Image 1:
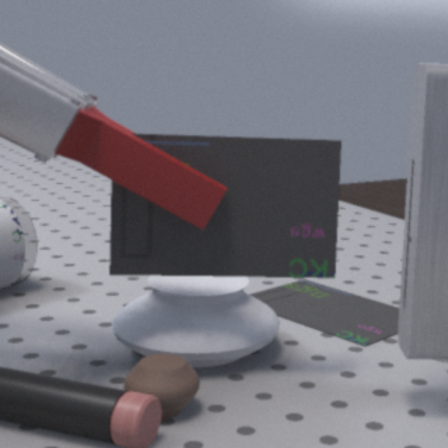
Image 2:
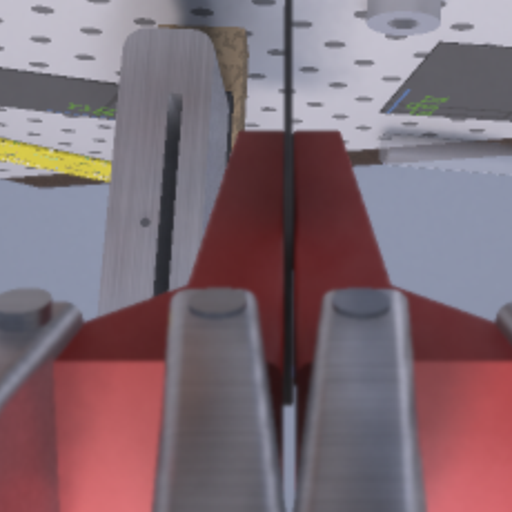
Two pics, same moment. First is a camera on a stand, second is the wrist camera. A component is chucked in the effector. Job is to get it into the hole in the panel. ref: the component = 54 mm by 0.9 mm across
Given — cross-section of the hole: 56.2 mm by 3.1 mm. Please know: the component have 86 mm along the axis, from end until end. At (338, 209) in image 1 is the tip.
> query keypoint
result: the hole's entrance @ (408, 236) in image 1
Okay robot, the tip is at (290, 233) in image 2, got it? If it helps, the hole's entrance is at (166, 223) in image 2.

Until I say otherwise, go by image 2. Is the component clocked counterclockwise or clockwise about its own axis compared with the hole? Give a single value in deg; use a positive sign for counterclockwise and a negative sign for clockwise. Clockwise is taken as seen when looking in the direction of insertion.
2
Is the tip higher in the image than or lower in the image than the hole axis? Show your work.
Tip at (290, 233), hole at (166, 223)
Gap along the axis ≈ 22.1 mm
Pushed straight in, it lands at (291, 246)
Its miss has a component of 23.5 px down in the image
Scale that way ≈ 4.88 px/mm
Offset = 23.5 / 4.88 = 4.8 mm
So: Lower
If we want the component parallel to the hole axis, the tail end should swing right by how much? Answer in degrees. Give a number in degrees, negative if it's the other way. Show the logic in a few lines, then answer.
Tip at (290, 233)
50 mm back along its center line: (289, 187)
If it were straight, that would be at (289, 187)
The difference has a component of 0.0 px right
At about 7.27 px/mm, that's 0.0 / 7.27 = 0.0 mm
Its tail end leans asin(0.0 / 50) = 0° that way
So: 0
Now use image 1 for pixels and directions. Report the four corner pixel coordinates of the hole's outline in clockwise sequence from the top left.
(412, 158), (414, 160), (404, 313), (402, 310)
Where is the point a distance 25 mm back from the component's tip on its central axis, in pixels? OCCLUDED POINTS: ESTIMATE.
(273, 208)
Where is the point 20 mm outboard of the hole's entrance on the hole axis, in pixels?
(353, 235)
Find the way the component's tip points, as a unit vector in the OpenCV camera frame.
[0.99, 0.03, 0.12]
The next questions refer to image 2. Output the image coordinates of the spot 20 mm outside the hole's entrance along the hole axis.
(153, 209)
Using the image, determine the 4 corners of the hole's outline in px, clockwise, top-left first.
(169, 92), (183, 93), (163, 365), (147, 364)
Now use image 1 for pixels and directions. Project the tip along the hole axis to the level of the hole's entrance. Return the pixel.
(394, 210)
